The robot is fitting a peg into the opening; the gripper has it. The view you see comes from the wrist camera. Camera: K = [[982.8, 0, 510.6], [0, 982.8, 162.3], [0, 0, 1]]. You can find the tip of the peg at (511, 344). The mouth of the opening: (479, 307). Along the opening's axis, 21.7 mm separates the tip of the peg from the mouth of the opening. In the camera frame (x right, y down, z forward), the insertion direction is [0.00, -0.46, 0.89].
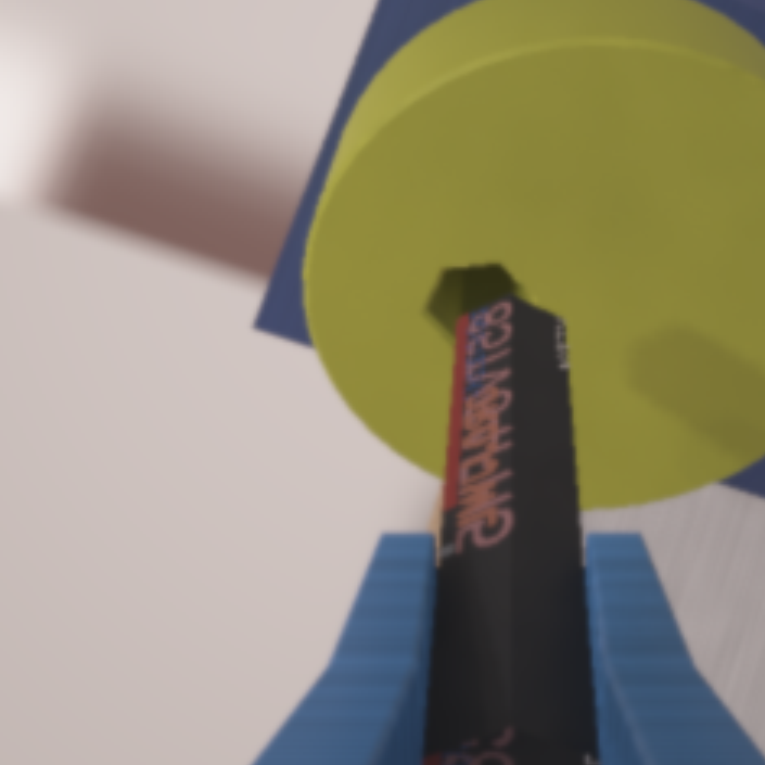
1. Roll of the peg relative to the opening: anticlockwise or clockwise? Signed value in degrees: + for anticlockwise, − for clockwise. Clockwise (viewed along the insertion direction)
23
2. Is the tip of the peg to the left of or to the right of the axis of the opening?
Right
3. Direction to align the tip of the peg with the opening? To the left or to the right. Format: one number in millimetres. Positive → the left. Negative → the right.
5
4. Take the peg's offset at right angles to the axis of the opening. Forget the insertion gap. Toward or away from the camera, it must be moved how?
Away from the camera
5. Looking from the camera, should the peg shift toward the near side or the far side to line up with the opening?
Far side
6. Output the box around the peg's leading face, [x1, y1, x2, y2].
[457, 296, 564, 389]
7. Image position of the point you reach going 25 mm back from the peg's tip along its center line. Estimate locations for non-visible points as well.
(511, 479)
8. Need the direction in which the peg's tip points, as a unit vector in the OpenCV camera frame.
[0.00, -0.46, 0.89]
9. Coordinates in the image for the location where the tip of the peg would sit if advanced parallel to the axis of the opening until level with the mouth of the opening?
(511, 257)
